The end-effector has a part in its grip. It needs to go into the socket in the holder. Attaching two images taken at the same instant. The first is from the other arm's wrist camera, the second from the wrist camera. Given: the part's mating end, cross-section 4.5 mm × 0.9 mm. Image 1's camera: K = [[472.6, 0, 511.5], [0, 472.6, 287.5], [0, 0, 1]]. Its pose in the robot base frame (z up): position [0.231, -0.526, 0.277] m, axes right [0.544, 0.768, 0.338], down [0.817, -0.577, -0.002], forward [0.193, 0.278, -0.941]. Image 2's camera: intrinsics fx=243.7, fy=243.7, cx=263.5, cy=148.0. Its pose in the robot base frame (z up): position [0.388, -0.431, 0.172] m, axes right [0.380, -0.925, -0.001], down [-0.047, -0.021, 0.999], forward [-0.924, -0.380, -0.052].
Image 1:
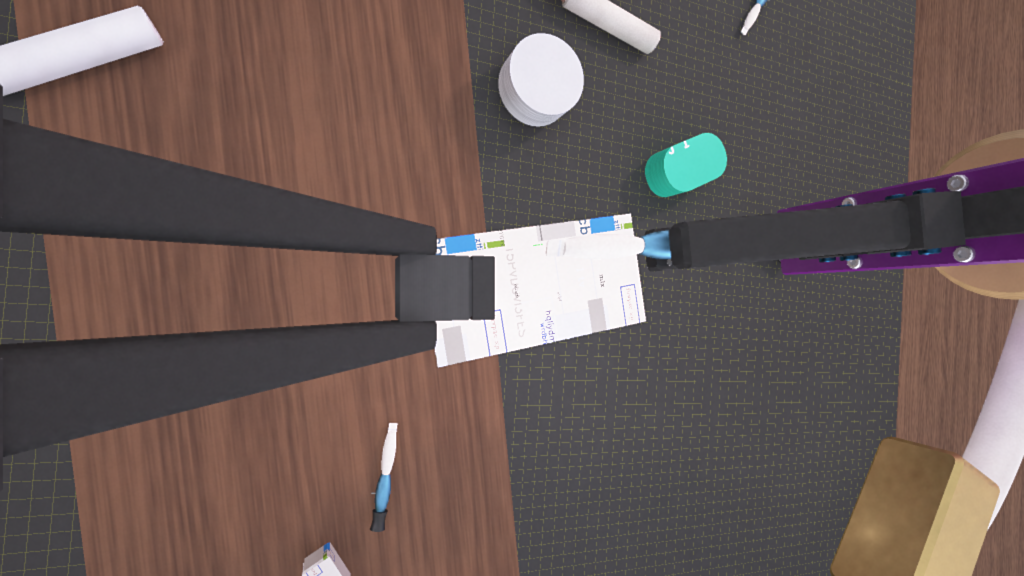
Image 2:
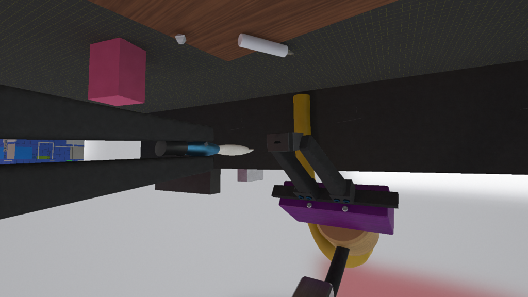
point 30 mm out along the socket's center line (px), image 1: [597, 287]
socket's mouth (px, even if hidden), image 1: [490, 287]
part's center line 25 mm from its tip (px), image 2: [221, 149]
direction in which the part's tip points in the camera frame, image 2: [0.58, 0.03, 0.81]
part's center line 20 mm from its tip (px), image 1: [614, 246]
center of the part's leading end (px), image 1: [546, 248]
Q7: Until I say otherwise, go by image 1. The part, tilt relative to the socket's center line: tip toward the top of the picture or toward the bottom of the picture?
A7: down
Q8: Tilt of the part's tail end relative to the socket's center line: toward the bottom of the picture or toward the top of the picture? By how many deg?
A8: 2.8 degrees up
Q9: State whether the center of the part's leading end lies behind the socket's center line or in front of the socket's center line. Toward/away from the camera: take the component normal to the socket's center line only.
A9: in front
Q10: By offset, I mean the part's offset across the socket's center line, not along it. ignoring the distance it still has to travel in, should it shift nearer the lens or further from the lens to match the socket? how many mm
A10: further from the lens, 3.7 mm
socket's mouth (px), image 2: [277, 142]
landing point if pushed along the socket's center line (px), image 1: [494, 246]
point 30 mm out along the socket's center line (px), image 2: [249, 143]
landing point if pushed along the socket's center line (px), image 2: [263, 149]
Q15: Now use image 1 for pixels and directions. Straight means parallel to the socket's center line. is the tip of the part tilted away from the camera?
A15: no
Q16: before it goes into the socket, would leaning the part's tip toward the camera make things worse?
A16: yes
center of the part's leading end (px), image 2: [251, 150]
